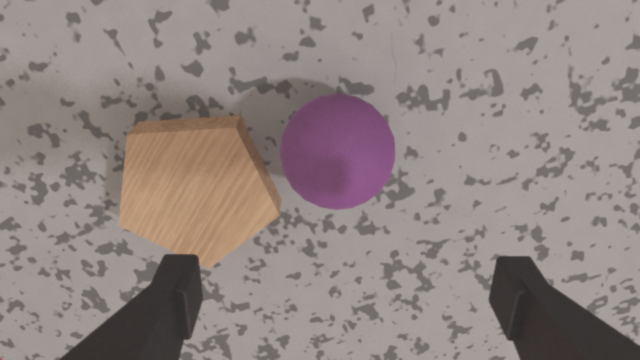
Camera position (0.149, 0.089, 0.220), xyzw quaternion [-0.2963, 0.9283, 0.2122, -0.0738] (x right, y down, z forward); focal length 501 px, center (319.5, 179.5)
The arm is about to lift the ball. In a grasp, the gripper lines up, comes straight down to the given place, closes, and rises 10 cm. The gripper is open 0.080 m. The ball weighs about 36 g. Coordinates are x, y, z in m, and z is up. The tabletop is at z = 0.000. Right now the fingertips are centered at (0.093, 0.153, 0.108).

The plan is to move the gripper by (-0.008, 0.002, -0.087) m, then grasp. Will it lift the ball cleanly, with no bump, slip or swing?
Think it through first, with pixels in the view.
Open fingertips: (255, 167) and (438, 168)
Their height above the table: 0.021 m
Way in: clear.
The fingers overlap it by 0.028 m from their tips.
Width at the pads: 0.048 m
Once gripped, the pads press on it about 10° from head-on.
Weight: about 36 g
Center of mass: (337, 152), 0.009 m horizontally from the middle of where it's gripped
The pads can hold that.
Answer: Yes
